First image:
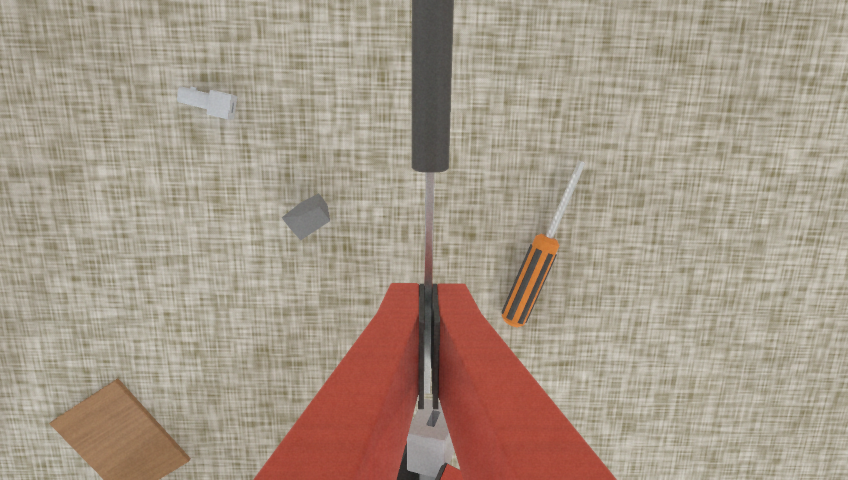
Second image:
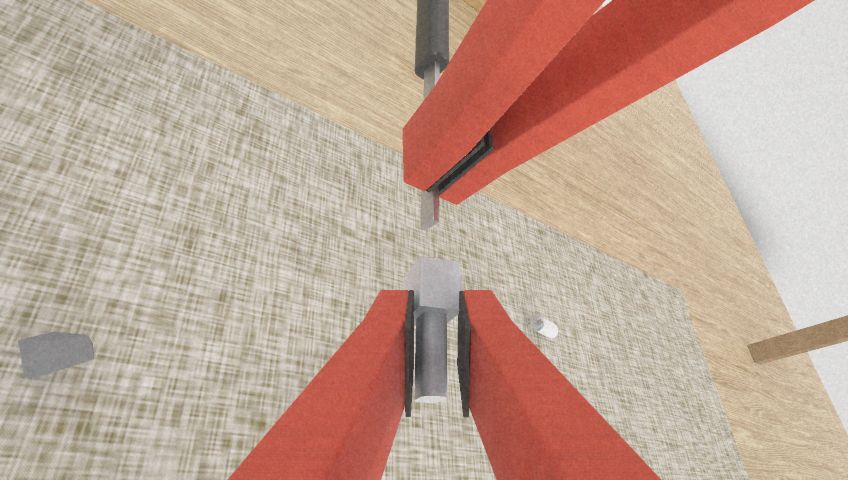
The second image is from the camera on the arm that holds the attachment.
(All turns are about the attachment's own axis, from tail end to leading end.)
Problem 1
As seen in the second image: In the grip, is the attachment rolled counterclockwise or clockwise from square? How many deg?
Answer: clockwise, 19°
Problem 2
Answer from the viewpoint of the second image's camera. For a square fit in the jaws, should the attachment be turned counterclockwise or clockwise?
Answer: counterclockwise
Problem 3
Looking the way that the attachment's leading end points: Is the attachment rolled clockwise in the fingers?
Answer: yes
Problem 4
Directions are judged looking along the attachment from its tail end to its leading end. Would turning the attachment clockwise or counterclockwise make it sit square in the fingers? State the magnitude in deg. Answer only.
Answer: counterclockwise, 19°
